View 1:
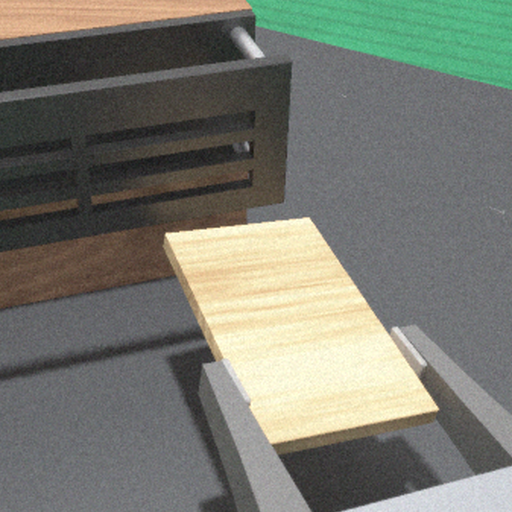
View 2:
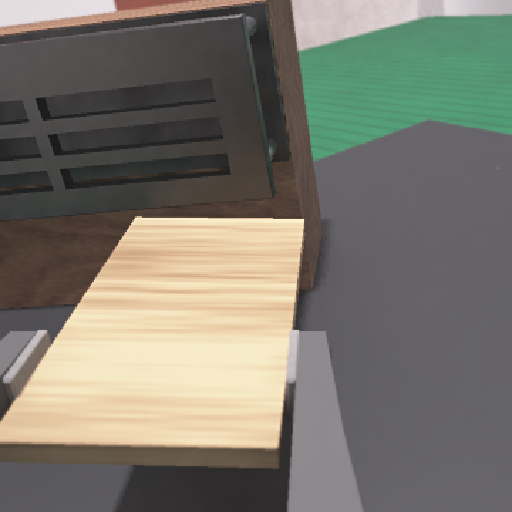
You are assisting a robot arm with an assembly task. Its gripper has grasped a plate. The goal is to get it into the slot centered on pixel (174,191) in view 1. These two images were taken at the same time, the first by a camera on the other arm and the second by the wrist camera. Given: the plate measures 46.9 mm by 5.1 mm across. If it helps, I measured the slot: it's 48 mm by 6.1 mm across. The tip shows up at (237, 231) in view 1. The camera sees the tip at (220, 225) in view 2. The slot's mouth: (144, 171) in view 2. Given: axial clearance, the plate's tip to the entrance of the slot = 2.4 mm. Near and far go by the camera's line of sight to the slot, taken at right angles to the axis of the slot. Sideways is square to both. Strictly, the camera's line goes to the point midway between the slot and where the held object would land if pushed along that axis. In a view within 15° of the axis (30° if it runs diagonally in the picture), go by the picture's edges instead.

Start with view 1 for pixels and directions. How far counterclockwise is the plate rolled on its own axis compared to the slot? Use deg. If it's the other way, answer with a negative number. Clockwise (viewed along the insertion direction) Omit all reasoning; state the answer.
-7

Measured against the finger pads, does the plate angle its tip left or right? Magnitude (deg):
2° right

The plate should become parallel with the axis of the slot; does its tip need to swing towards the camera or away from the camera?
away

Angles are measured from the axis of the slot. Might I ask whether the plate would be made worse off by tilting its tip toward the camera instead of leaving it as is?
Yes

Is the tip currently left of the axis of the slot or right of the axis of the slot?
right

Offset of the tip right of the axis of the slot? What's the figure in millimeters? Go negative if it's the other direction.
11.6

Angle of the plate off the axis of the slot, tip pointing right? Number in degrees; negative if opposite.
-1

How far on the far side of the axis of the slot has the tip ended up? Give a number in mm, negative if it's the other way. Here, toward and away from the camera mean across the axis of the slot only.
22.4

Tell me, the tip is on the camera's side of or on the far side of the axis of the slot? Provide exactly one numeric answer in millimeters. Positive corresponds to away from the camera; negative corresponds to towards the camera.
22.4
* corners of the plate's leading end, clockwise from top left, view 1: (164, 233), (309, 217), (305, 230), (163, 246)
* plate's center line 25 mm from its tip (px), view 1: (268, 285)
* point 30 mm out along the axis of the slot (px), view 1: (202, 253)
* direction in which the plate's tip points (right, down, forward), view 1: [-0.33, -0.61, 0.72]
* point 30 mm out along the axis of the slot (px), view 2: (98, 217)
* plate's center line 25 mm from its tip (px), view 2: (202, 274)
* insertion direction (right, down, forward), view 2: [0.08, -0.46, 0.89]
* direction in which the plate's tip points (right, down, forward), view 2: [0.03, -0.50, 0.87]
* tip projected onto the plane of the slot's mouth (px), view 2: (222, 222)
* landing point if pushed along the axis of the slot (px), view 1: (235, 227)
